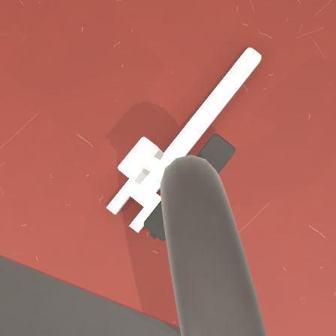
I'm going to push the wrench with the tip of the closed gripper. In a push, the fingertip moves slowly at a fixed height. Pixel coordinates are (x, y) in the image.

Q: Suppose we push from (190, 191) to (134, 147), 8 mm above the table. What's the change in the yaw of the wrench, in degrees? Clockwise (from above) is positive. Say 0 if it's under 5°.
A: 24

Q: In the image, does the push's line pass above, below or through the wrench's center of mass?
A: Below it

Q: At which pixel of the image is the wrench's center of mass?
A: (183, 142)

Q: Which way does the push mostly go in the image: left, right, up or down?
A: left
